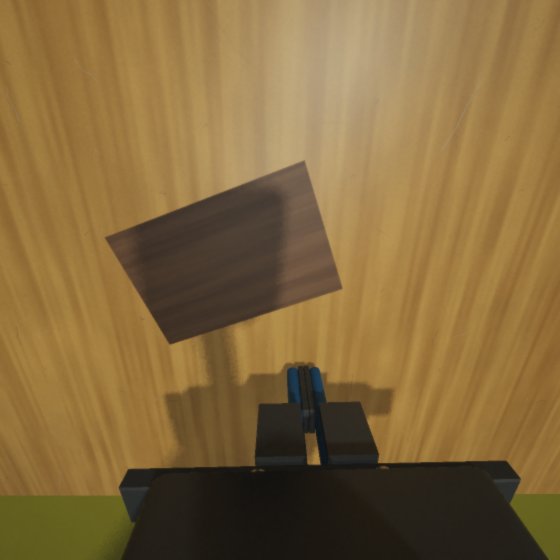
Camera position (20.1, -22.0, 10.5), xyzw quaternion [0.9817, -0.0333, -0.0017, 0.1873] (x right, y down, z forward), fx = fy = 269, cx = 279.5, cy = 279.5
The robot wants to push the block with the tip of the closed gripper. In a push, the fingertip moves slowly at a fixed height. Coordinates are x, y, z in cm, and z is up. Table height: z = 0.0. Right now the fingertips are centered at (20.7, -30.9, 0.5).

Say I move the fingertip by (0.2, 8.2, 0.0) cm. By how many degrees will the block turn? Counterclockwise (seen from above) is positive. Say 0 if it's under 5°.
40

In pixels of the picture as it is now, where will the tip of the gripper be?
(300, 190)

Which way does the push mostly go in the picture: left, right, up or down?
up
